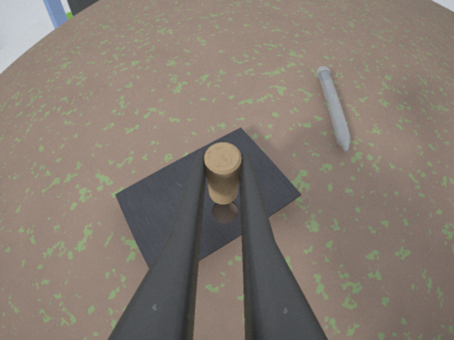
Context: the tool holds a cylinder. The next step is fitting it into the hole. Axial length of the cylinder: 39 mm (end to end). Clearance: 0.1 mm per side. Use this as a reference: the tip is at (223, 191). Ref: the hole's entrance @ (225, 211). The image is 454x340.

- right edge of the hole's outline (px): (238, 209)
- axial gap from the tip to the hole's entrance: 19.6 mm
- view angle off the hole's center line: 24°
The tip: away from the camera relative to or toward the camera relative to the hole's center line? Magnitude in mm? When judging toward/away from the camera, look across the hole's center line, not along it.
3.3 mm away
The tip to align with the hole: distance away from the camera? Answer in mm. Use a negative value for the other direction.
-3.3
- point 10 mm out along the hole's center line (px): (224, 204)
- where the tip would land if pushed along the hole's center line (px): (224, 206)
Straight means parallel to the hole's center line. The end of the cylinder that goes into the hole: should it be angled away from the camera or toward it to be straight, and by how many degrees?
Toward the camera, 5°
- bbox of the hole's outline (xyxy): [212, 199, 238, 223]
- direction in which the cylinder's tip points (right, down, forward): [-0.01, 0.47, 0.89]
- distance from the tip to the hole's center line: 3.3 mm
